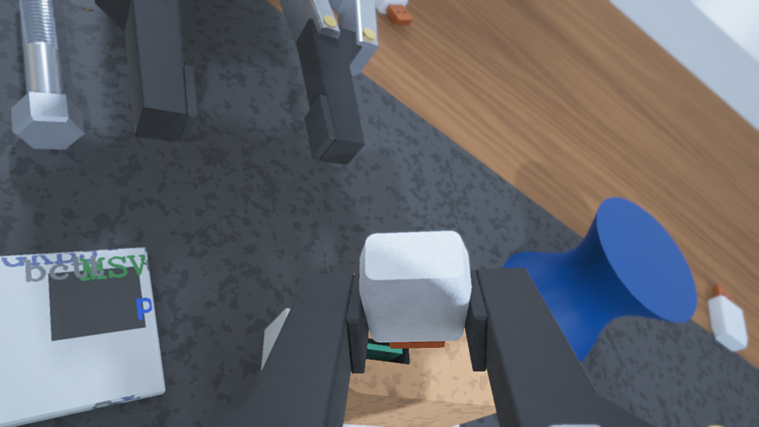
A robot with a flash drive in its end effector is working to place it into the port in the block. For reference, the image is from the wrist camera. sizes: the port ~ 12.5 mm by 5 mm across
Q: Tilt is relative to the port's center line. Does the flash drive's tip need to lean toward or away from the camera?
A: It needs to lean toward the camera.

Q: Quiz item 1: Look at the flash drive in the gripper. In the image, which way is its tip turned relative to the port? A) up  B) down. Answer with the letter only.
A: B

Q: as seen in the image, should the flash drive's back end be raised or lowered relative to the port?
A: it should be lowered.

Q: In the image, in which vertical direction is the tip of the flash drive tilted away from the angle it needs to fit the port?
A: Down

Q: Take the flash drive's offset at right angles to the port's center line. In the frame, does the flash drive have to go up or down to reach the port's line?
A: It has to go up in the frame.

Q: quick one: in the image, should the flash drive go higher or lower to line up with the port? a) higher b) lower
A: a

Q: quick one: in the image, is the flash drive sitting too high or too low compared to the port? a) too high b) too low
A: b

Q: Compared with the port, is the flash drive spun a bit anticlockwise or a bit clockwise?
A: clockwise

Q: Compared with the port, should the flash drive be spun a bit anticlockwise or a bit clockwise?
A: anticlockwise

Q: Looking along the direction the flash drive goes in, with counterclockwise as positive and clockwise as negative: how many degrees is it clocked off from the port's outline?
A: -2.5°

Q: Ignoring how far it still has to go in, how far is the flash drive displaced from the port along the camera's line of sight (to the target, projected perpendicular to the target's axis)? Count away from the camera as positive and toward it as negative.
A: +2.0 mm

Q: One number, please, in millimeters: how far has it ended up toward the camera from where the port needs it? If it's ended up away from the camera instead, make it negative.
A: -2.0 mm
